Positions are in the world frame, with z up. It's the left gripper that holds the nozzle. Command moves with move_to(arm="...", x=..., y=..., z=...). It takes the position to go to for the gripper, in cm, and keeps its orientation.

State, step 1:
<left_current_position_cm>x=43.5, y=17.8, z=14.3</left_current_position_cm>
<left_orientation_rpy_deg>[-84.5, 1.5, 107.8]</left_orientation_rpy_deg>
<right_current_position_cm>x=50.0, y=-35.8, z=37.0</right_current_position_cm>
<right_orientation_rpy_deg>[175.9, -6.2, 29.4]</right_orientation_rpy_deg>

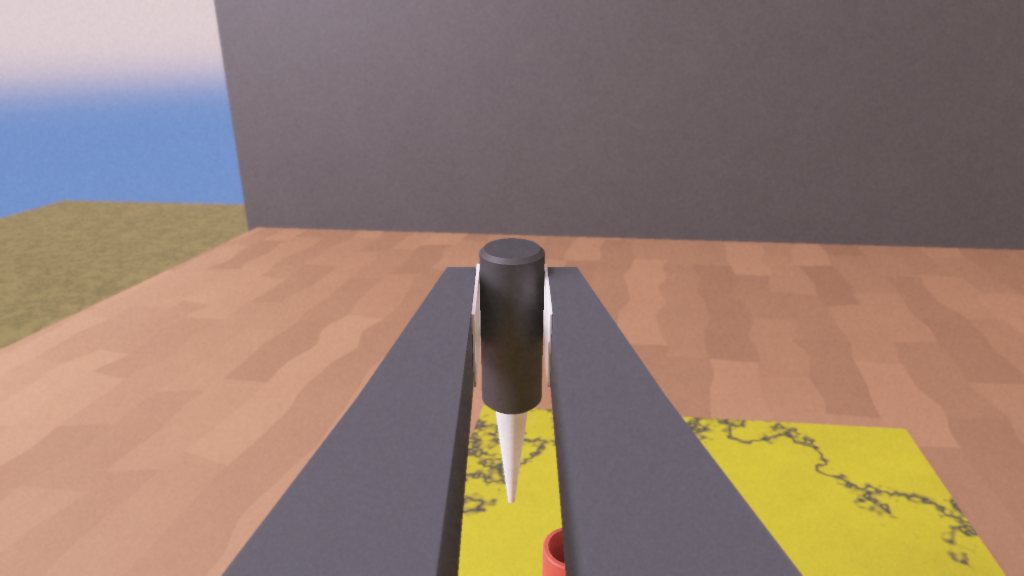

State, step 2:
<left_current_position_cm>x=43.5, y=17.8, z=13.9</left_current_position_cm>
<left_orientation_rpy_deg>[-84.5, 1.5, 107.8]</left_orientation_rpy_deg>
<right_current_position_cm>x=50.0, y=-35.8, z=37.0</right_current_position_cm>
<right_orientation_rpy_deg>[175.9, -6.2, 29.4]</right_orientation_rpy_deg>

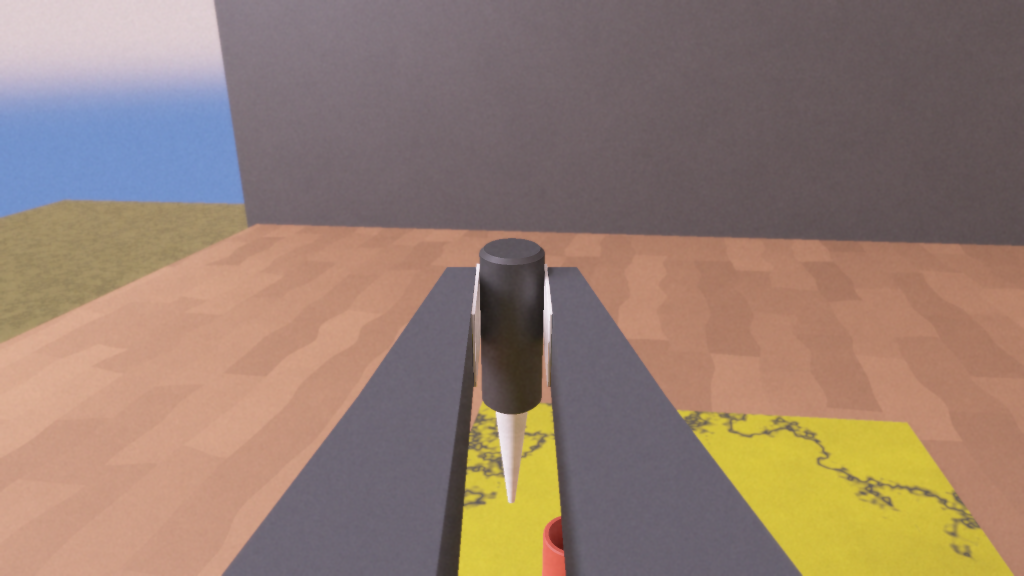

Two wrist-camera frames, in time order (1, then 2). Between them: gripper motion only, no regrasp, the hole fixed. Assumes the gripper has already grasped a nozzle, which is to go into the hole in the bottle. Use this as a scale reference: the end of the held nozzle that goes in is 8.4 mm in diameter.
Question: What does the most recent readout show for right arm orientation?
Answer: [175.9, -6.2, 29.4]
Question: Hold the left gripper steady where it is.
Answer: move_to(arm="left", x=43.5, y=17.8, z=13.9)
